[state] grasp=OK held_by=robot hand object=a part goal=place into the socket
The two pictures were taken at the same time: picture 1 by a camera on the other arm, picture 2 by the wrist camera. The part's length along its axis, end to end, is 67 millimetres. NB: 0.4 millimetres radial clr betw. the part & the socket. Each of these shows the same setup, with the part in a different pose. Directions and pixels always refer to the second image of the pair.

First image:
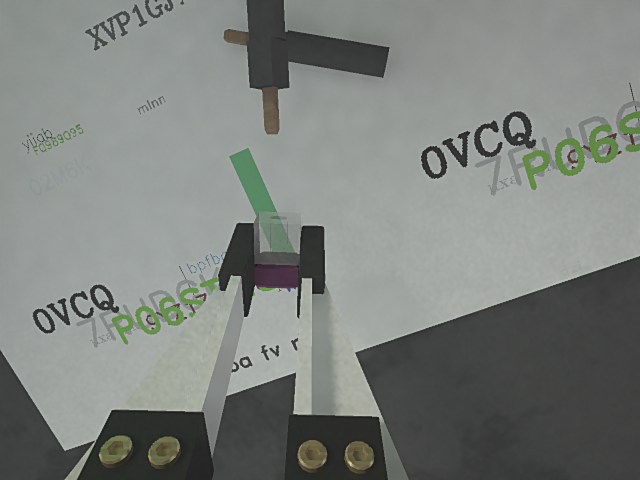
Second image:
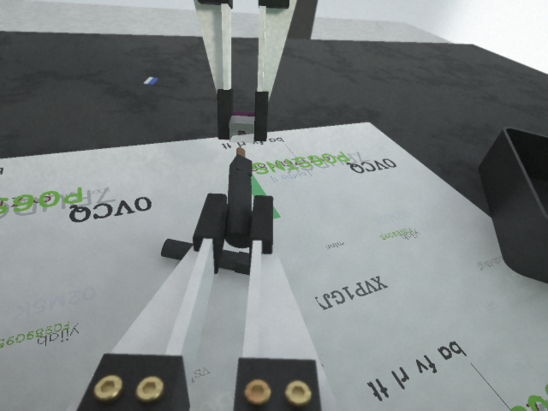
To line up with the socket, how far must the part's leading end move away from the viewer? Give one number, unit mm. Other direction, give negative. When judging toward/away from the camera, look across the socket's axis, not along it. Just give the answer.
+1.7
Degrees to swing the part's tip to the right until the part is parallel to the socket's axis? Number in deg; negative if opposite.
+6
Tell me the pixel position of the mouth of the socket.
(241, 133)
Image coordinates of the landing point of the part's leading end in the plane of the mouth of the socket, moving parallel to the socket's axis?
(244, 131)
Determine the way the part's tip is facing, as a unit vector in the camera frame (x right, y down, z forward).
[-0.06, -0.66, 0.75]

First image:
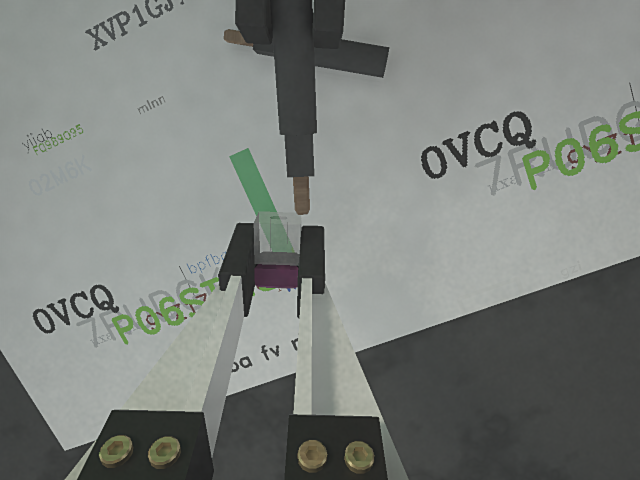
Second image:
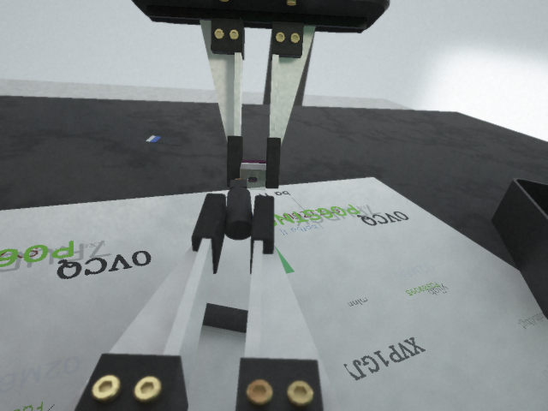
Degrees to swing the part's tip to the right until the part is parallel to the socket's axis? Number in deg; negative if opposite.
+4
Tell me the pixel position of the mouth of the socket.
(252, 179)
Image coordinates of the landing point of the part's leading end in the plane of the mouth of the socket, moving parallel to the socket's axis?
(238, 178)
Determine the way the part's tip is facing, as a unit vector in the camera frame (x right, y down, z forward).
[-0.10, -0.36, 0.93]
